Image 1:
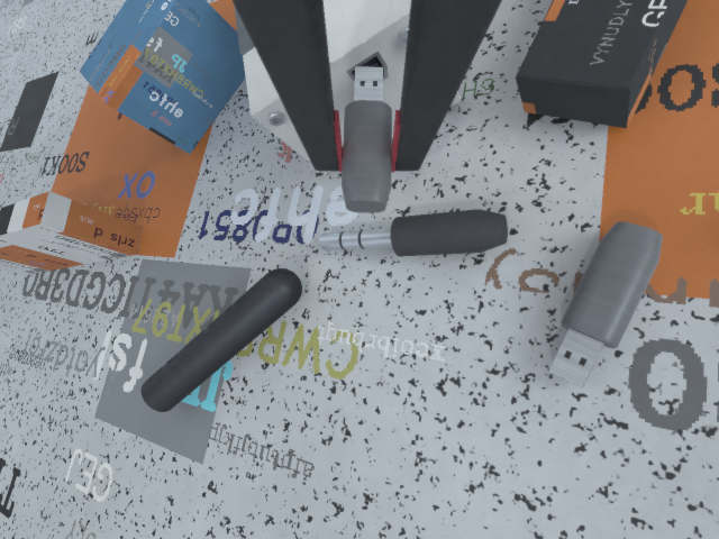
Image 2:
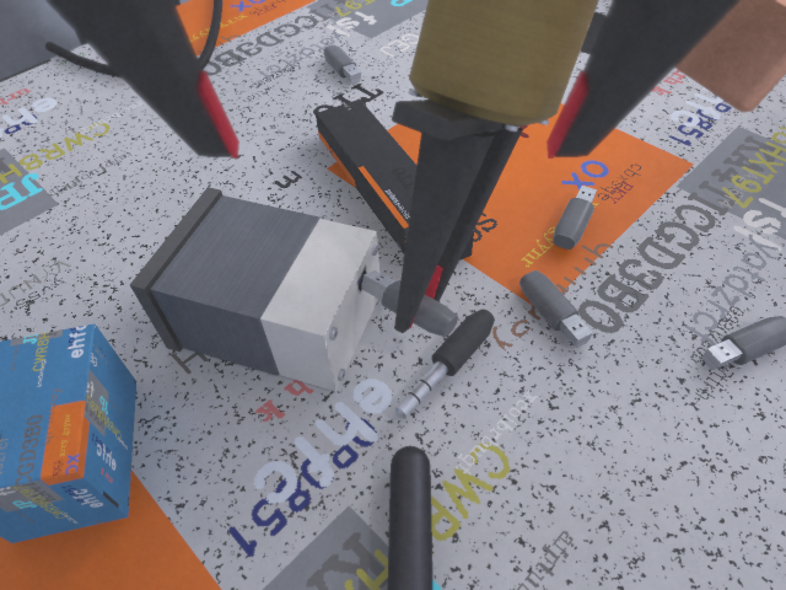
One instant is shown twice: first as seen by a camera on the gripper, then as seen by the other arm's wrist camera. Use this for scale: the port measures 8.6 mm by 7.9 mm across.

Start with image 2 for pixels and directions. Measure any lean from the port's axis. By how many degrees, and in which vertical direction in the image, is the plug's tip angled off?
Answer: 14° up
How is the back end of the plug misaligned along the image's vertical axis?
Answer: Tilted down
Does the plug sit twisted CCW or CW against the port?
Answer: It sits twisted 28° CW.
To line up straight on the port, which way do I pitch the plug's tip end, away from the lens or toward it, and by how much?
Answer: Toward the lens, 9°
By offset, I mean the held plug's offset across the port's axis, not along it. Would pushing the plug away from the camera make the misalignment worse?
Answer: No
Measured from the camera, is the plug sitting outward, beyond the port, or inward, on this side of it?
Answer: Inward
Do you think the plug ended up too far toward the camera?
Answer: Yes
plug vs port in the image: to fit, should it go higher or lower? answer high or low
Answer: low
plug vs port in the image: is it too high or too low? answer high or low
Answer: high
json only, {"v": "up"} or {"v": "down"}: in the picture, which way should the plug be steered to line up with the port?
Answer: {"v": "down"}
